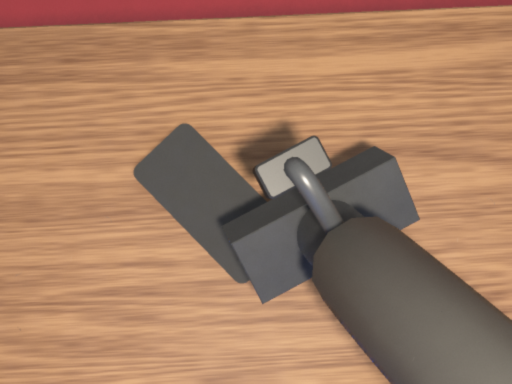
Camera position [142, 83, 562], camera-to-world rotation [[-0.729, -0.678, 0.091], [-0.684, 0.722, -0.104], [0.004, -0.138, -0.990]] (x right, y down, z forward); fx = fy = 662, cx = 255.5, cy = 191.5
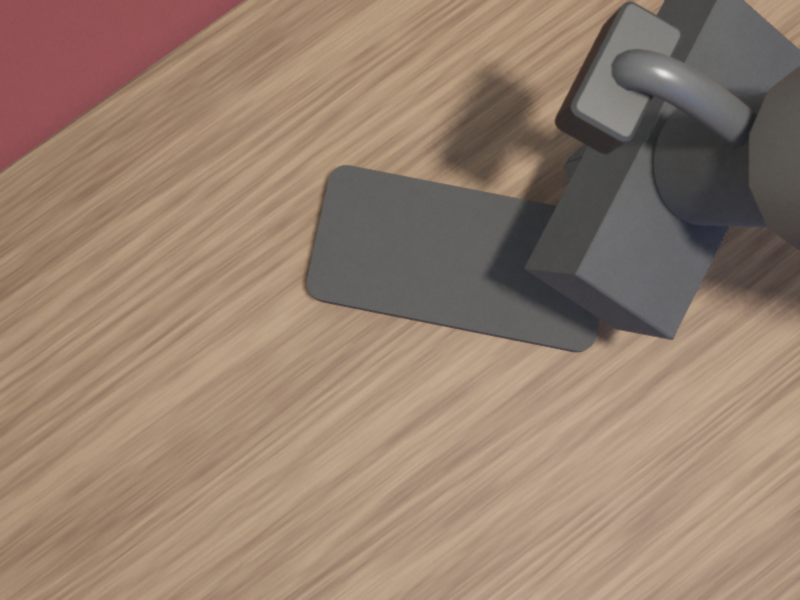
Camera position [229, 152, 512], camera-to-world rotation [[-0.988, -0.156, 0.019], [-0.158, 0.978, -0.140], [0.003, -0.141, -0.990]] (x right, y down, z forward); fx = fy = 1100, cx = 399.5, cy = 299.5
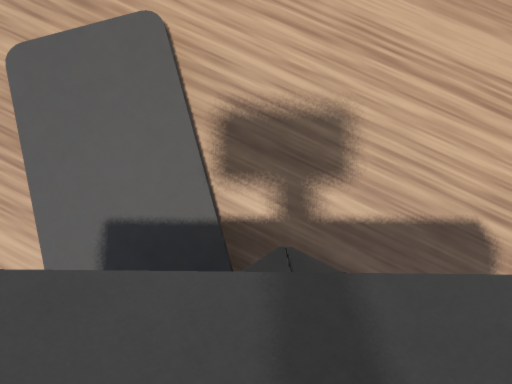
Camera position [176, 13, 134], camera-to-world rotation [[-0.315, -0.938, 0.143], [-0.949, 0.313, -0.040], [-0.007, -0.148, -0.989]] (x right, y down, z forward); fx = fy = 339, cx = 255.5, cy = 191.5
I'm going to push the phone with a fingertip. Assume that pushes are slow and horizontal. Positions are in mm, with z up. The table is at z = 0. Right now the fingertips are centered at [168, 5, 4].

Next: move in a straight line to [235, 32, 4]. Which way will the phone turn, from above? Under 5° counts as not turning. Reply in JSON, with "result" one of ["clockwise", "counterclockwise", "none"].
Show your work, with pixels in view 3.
The push goes from [284, 258] to [167, 117].
In view 3, it goes mostly up.
The center of mass is at [122, 186].
The push's line passes right of the center of mass.
Pushing up, right of the center of mass, turns it counterclockwise.
Answer: {"result": "counterclockwise"}
